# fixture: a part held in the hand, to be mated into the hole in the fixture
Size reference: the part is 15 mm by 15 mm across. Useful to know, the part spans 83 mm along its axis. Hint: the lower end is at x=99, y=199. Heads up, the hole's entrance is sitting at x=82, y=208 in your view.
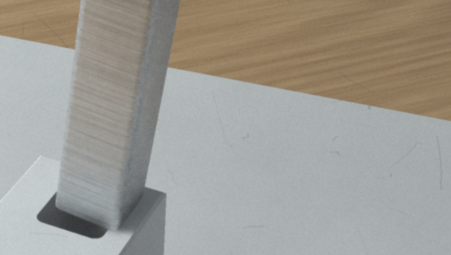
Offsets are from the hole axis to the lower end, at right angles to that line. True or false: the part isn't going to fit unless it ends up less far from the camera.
True
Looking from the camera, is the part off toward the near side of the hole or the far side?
Far side
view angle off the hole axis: 50°
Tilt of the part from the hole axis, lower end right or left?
left
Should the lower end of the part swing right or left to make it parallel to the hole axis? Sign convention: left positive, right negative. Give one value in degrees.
-7
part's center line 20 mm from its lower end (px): x=111, y=124
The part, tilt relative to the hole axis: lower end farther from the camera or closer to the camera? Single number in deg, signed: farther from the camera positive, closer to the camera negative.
2
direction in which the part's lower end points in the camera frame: [-0.13, 0.77, 0.63]
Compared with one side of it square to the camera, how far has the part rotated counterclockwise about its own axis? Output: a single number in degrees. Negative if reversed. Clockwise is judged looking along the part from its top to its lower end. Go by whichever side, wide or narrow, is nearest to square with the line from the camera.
-20
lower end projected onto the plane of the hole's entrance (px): x=99, y=203
